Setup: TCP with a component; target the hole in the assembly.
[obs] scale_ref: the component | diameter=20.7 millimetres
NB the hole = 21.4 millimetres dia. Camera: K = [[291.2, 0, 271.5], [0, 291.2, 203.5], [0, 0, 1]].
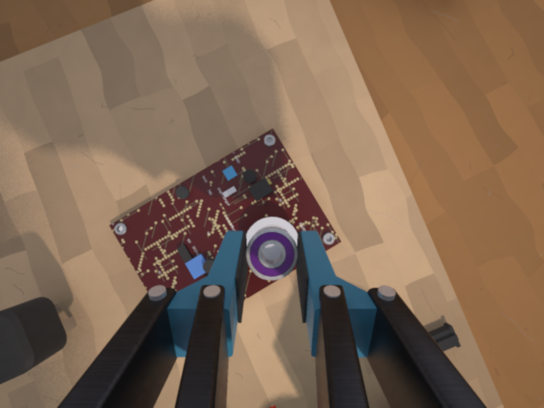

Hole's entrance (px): [272, 244]
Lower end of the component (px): [272, 250]
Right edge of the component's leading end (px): [296, 250]
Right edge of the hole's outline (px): [292, 244]
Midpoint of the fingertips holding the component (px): [271, 250]
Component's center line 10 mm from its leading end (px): [272, 254]
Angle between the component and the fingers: 26 degrees
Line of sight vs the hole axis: 6 degrees
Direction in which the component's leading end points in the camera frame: [0.00, 0.03, 1.00]
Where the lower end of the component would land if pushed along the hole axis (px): [272, 243]
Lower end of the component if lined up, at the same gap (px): [272, 252]
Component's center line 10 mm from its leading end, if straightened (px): [271, 254]
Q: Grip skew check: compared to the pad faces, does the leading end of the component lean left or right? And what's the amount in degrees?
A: 0 degrees
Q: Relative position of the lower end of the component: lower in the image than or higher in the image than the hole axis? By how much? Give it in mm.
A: Higher, 0.6 mm
